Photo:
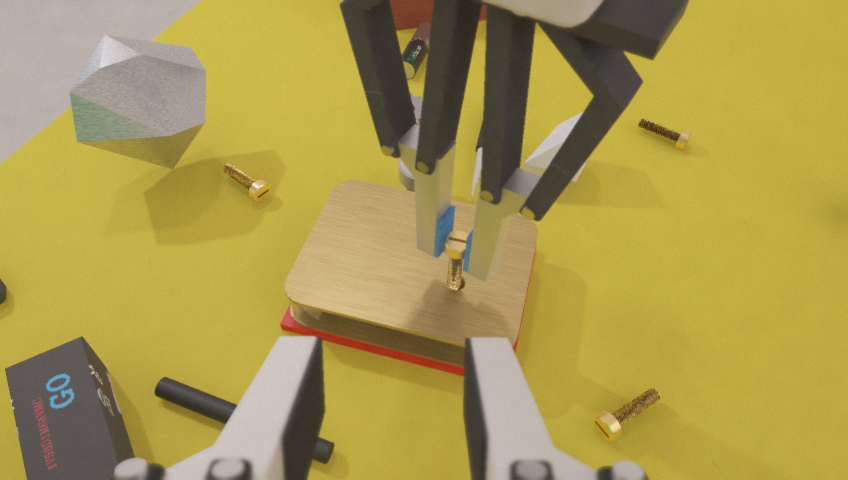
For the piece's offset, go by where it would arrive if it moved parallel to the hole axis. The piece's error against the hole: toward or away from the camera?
Toward
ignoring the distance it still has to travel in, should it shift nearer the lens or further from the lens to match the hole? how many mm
further from the lens, 2.4 mm
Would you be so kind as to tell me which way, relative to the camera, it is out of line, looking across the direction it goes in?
Toward the camera
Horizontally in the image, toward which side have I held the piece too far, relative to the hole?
The left.
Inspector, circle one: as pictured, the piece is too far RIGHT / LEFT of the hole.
Left
